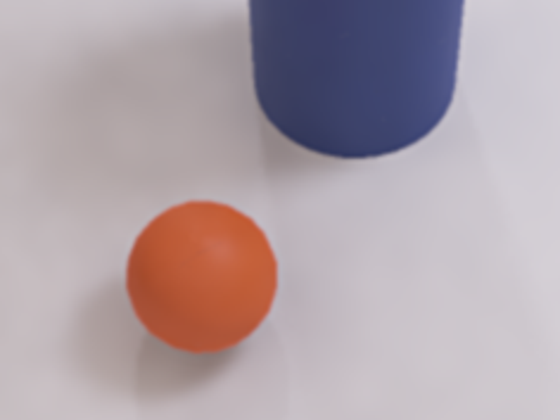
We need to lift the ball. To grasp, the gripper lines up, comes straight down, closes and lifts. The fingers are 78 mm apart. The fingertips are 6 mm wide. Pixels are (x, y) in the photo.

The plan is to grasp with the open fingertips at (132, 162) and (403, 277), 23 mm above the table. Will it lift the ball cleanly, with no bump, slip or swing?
No
